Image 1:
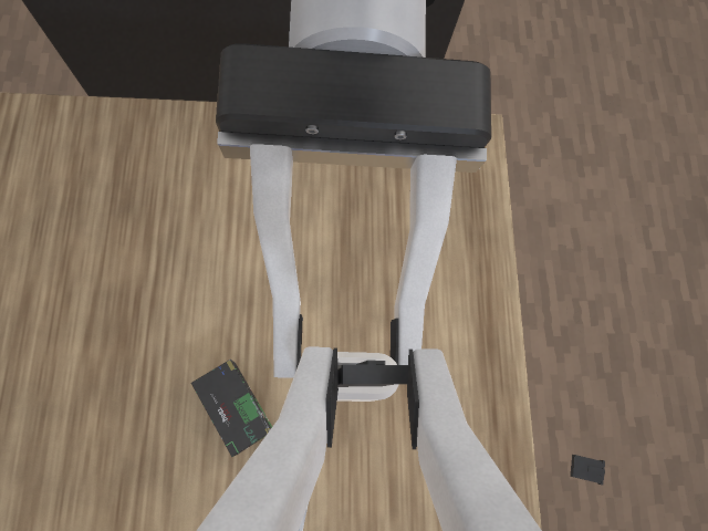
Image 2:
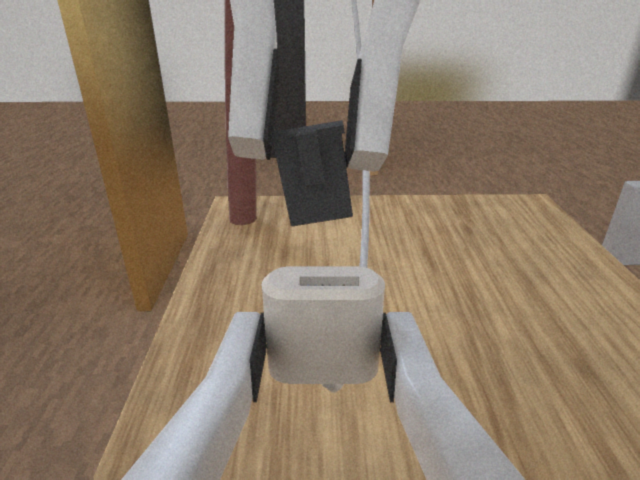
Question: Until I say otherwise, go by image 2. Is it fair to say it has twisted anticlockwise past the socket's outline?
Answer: Yes
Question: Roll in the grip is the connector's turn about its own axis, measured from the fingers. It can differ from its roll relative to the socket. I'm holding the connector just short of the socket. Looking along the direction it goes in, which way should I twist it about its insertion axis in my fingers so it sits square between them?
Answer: Clockwise
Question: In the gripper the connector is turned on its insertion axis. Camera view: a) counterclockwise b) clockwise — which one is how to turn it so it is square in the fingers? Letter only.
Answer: b
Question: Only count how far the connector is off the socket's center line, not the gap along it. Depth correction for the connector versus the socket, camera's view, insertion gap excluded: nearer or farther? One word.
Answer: nearer
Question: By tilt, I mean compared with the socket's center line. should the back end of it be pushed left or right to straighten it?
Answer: right
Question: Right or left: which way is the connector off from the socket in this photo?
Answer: It's off to the left.
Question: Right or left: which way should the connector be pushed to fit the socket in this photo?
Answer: It should be pushed to the right.
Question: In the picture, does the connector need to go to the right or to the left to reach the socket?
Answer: It needs to go to the right.
